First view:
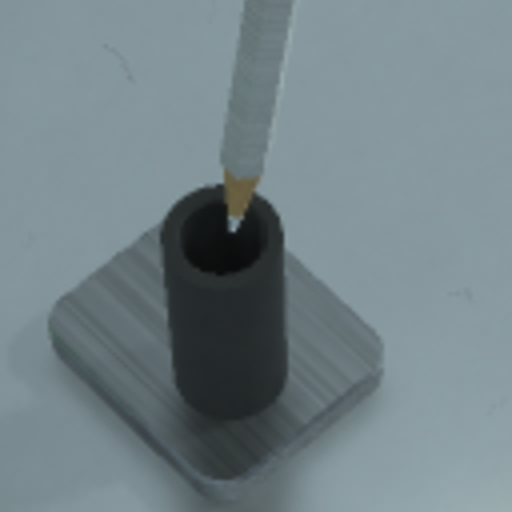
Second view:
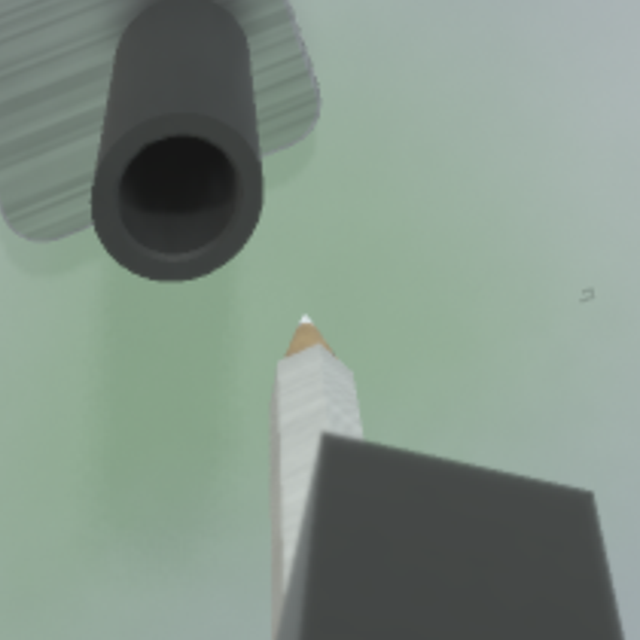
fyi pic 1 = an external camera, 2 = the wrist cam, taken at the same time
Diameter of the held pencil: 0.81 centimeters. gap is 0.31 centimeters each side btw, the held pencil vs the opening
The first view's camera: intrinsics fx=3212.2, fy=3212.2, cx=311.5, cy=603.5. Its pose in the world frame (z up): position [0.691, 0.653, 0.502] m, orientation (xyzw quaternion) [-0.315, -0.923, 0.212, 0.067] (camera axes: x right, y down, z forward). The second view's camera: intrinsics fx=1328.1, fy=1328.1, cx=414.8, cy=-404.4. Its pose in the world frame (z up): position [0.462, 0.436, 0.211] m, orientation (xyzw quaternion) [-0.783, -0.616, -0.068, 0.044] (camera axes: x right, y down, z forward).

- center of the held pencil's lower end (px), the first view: (232, 229)
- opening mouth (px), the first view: (221, 236)
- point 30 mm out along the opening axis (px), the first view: (215, 133)
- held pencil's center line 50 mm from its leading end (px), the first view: (269, 12)
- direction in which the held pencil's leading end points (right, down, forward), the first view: [-0.13, 0.53, 0.84]
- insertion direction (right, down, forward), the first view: [0.01, 0.43, 0.90]
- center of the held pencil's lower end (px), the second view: (305, 319)
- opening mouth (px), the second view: (178, 197)
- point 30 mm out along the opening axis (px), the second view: (173, 340)
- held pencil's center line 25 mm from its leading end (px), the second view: (314, 431)
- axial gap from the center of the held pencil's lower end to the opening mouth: 23.1 mm
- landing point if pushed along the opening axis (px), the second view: (290, 213)
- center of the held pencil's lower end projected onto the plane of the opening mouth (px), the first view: (237, 306)
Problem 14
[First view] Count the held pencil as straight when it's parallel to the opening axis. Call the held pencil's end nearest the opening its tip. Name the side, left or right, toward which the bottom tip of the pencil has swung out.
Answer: left
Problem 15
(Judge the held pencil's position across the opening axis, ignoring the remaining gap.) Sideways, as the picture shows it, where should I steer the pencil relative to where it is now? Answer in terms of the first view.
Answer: Further left
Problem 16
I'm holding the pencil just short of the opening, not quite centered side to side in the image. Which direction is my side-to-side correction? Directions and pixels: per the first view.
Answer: Leftward.
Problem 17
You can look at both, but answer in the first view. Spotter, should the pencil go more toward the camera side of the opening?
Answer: No
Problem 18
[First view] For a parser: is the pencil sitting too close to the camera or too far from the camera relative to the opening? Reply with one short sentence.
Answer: It is too close to the camera.
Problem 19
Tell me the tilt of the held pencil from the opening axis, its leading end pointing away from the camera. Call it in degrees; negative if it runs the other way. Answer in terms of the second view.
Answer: 10
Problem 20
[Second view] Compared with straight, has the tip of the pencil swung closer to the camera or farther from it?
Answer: farther
